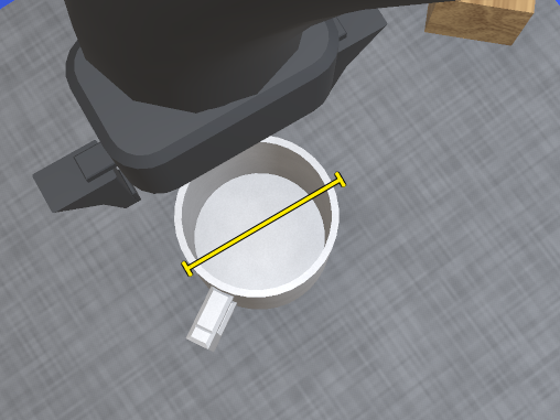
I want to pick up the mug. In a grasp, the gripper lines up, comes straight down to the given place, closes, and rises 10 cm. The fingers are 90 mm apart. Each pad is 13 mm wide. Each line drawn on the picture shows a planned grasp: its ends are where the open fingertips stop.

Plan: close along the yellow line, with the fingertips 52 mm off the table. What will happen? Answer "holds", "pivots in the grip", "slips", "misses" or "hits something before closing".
holds
